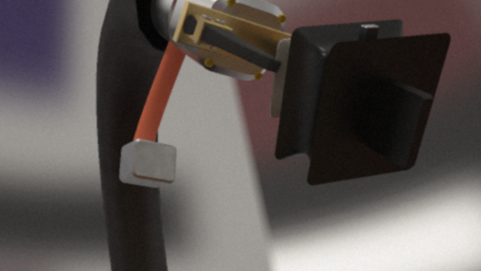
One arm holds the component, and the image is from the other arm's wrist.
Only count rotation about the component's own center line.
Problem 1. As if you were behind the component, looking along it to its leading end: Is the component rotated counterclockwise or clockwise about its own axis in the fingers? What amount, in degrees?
Clockwise, 18°
